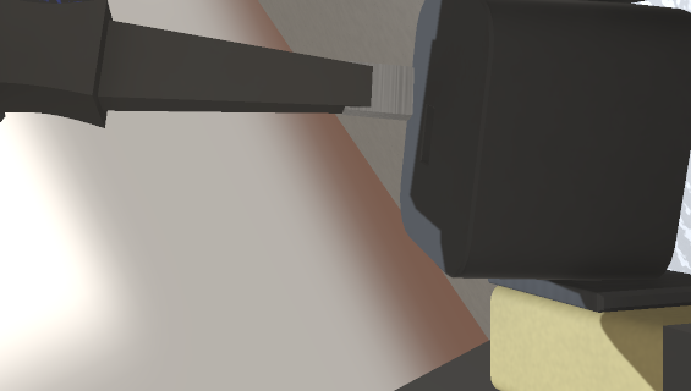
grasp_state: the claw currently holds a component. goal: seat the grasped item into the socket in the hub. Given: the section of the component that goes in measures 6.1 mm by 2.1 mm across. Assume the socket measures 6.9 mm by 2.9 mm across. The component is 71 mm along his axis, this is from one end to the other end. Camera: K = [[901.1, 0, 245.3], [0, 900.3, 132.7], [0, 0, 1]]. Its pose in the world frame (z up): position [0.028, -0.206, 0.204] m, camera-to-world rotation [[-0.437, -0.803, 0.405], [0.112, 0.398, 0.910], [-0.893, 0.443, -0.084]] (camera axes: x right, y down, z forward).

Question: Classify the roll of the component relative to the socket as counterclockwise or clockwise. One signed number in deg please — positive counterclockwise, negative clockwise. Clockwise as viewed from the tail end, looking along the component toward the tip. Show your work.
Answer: Across its tip, its midline runs from (410, 118) to (412, 70)
Matched to the socket, that would run from (408, 119) to (414, 68)
So it's rolled about 29° counterclockwise
So: 29

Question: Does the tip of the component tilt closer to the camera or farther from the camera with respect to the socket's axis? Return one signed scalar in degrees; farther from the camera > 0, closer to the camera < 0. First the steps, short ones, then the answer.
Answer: If it were straight, the component would be seen about 72° from end-on
It's seen about 80° from end-on
Its tail end leans 80 - 72 = 8° farther from the camera, so its tip points closer to the camera
So: -8

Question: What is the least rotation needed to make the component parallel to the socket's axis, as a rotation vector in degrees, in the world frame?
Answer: [5, -6, -4]

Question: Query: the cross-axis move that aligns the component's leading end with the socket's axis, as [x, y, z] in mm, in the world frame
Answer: [-2.9, 3.5, 2.3]

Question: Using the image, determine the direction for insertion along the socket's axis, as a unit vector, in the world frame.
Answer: [-0.41, 0.25, -0.88]

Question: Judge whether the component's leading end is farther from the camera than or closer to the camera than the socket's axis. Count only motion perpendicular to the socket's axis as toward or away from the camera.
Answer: closer

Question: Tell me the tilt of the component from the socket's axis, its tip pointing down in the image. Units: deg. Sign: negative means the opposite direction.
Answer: 3

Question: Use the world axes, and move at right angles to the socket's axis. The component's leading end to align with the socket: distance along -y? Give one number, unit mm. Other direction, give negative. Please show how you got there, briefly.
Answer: Move down in the image ≈ 4.8 mm, along [-0.77, 0.42, 0.48]
Move farther from the camera ≈ 1.7 mm, along [0.49, 0.87, 0.02]
y: 4.8 × 0.42 + 1.7 × 0.87 = 3.5 mm
So: -3.5

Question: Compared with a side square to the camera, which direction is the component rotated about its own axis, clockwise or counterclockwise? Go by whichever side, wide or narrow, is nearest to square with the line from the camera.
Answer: counterclockwise

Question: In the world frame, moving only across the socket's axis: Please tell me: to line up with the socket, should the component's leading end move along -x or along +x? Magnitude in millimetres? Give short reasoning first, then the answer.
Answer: Move down in the image ≈ 4.8 mm, along [-0.77, 0.42, 0.48]
Move farther from the camera ≈ 1.7 mm, along [0.49, 0.87, 0.02]
x: 4.8 × -0.77 + 1.7 × 0.49 = -2.9 mm
So: -x, 2.9 mm
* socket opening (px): (427, 134)
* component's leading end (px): (411, 93)
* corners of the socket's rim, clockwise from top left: (426, 104), (434, 108), (428, 165), (420, 160)
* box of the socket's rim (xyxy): [420, 104, 434, 165]
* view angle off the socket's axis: 71 degrees
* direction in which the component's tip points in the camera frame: [1.00, 0.09, 0.00]
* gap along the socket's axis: 2.7 mm
